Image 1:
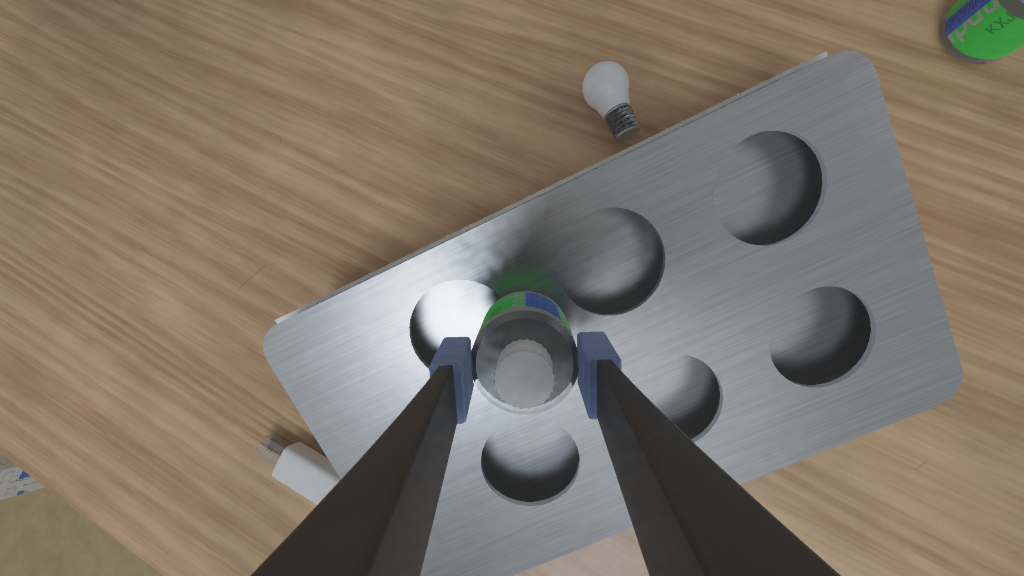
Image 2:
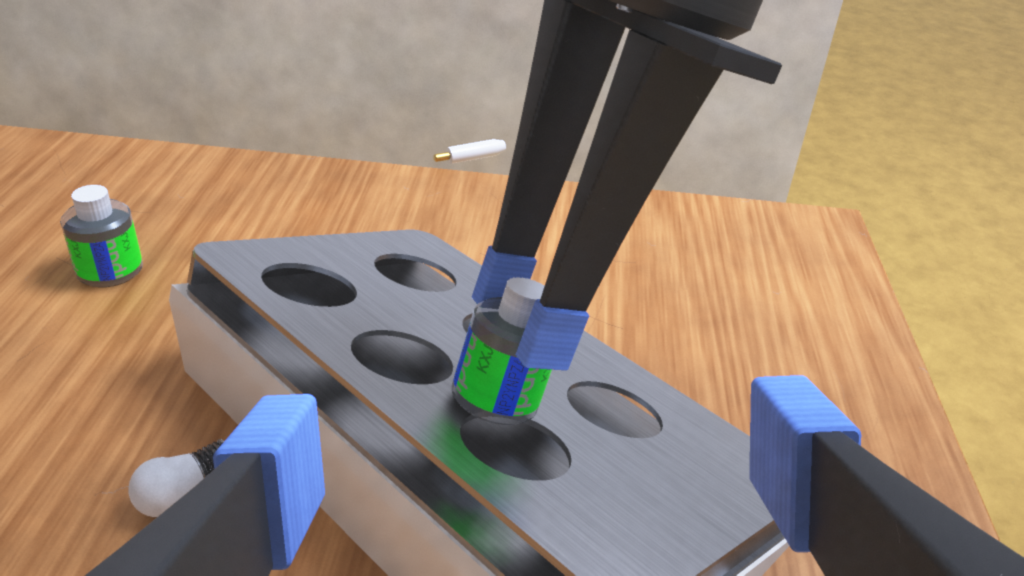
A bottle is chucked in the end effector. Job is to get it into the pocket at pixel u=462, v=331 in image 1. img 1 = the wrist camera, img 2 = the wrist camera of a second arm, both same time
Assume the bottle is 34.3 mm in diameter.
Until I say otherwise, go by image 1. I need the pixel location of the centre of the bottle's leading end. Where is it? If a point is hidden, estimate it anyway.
(525, 332)
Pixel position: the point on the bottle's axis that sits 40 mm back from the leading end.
(524, 368)
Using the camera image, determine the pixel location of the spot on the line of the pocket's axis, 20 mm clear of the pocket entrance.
(455, 348)
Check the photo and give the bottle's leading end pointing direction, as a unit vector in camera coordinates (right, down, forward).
[0.03, -0.17, 0.98]
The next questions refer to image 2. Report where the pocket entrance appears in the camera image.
(516, 443)
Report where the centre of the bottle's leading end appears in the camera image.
(493, 401)
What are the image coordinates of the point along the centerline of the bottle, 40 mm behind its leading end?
(522, 311)
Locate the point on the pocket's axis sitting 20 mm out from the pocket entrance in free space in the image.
(532, 397)
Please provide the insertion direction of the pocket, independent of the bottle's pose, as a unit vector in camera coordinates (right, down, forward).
[-0.29, 0.88, 0.37]
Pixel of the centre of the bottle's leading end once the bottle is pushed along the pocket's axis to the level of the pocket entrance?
(492, 405)
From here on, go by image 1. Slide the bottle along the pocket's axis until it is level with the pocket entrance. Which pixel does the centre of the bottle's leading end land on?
(524, 331)
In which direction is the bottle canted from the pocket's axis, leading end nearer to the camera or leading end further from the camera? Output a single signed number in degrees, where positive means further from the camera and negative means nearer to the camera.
1
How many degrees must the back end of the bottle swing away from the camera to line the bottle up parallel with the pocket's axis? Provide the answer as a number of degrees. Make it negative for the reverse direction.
1
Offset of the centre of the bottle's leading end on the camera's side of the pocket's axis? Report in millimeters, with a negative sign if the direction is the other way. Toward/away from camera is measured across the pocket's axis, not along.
4.1
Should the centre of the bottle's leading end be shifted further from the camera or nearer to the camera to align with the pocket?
Further
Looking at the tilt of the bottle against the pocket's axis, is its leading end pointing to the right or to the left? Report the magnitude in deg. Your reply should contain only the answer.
Right, 2°
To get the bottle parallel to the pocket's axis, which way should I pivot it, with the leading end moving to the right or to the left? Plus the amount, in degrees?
Left, 2°
